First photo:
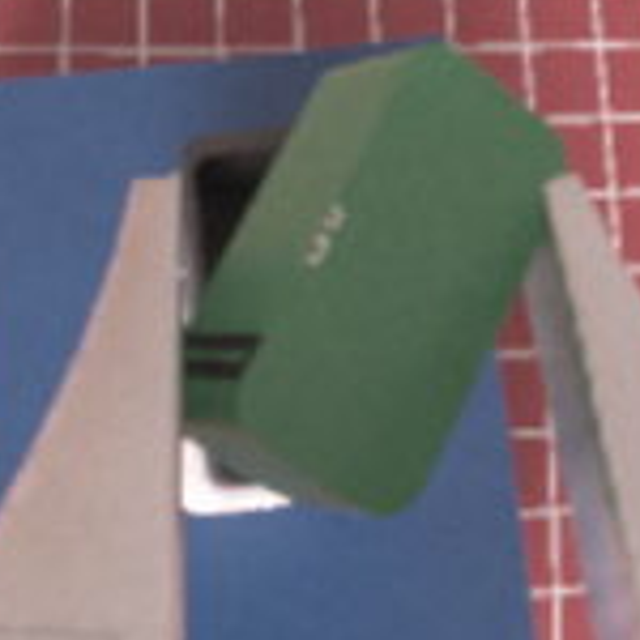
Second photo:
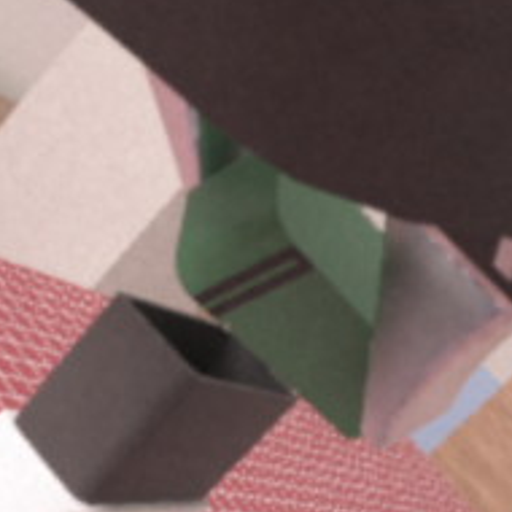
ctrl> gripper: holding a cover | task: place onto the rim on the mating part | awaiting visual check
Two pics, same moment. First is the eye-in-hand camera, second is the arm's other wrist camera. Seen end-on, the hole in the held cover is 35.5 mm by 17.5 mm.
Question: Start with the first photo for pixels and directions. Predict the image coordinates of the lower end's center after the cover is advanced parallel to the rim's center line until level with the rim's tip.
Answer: (312,295)

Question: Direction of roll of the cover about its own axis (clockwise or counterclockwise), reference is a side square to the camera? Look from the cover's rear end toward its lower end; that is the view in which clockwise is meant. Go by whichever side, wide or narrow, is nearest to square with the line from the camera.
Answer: Clockwise

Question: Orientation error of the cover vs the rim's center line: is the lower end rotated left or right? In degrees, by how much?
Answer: 25° left

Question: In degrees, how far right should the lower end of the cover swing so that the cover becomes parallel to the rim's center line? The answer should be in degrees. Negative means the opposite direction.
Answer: 25

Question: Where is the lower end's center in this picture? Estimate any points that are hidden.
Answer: (323,281)

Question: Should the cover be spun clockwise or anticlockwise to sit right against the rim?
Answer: anticlockwise

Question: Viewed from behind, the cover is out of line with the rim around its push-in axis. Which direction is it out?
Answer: Clockwise

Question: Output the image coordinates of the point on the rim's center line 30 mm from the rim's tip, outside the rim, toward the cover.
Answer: (317,245)

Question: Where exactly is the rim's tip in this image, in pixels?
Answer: (282,300)

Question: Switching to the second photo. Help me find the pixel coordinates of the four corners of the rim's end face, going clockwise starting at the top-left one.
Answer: (110,288), (233,327), (303,402), (193,379)

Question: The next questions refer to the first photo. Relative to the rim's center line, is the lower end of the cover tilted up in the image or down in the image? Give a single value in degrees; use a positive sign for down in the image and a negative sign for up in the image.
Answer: -7

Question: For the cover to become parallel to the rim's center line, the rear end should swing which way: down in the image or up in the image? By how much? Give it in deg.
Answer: 7° up

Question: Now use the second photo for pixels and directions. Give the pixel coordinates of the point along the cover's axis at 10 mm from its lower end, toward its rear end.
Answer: (343,286)

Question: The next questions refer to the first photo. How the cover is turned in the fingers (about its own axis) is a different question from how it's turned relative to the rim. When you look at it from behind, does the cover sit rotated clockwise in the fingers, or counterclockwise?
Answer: clockwise

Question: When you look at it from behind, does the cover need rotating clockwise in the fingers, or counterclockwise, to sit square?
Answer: counterclockwise

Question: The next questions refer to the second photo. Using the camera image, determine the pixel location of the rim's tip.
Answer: (216,349)

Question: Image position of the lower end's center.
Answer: (276,316)

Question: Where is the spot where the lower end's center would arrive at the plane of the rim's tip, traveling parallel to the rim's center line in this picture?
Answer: (230,365)

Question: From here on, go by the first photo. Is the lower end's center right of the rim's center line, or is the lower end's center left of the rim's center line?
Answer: Right

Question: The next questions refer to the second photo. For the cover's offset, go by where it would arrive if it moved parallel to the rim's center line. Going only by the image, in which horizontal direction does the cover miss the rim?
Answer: Rightward

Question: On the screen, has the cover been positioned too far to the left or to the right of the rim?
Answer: It has been positioned too far to the right.

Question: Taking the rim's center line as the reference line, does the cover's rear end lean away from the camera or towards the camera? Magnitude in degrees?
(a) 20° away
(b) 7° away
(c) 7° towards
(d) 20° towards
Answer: d

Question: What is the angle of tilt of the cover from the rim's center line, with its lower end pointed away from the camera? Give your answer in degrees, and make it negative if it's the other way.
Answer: 20
